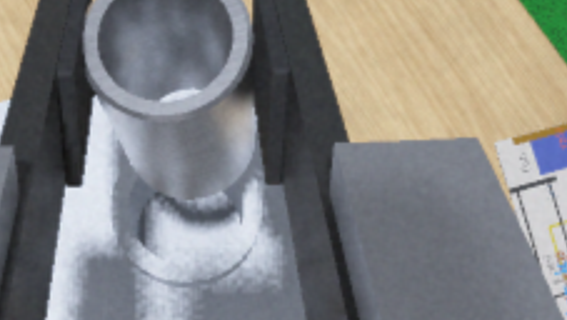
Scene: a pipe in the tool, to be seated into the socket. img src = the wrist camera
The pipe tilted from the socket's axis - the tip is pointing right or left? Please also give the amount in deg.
right, 3°
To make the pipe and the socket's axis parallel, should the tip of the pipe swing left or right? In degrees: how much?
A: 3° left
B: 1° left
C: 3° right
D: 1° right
A
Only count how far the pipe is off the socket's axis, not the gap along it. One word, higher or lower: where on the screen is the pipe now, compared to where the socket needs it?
higher
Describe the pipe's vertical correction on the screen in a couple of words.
Move it down
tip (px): [190, 136]
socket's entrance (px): [186, 207]
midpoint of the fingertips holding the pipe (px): [172, 29]
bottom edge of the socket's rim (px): [186, 264]
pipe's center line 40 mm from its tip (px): [169, 54]
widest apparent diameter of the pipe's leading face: 129 px
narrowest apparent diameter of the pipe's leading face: 122 px
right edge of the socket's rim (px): [244, 206]
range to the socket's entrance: 19.0 cm
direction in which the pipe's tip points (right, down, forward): [0.08, 0.44, 0.89]
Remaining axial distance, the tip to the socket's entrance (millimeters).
Can't tell exactly from nearly end-on: about 16 to 36 mm. A side view would help.
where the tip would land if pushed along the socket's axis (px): [194, 177]
